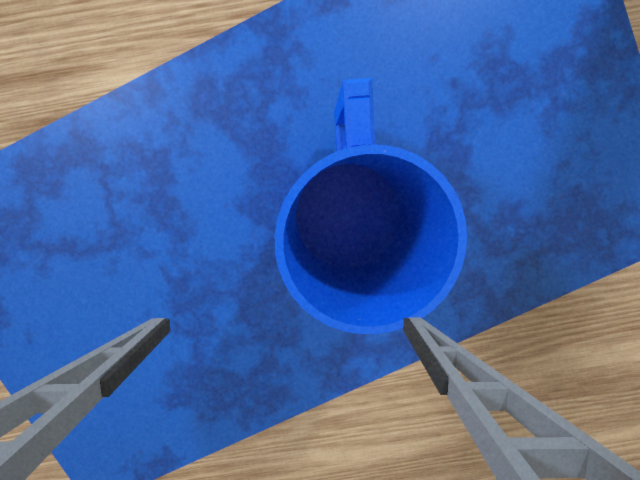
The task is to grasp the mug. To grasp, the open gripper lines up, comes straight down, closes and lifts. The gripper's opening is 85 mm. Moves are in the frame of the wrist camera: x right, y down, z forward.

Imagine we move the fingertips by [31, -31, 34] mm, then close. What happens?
It's held firmly, and lifts cleanly.

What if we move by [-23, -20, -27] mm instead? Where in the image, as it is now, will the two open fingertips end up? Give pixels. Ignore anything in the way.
[53, 276] and [346, 276]

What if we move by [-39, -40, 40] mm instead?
[123, 220] and [302, 221]
